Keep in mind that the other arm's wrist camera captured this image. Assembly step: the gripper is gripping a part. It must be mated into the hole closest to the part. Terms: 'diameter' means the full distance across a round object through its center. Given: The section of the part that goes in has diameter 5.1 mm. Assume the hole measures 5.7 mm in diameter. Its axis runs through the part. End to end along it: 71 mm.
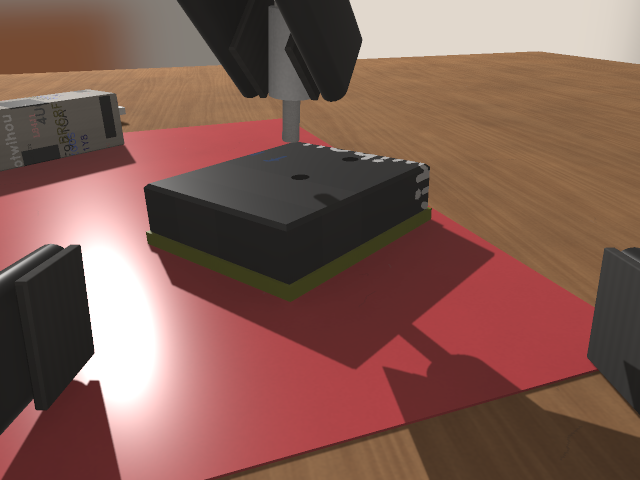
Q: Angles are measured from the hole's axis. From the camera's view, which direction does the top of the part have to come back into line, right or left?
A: Left

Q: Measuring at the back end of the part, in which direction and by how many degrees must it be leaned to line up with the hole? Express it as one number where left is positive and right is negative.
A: +4°

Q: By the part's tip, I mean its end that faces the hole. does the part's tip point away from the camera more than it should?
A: yes

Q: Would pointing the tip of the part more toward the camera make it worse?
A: No

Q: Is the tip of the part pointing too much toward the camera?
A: No

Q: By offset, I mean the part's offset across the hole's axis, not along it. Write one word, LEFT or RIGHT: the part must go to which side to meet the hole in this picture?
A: RIGHT

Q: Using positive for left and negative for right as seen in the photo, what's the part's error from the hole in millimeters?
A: +2.4 mm
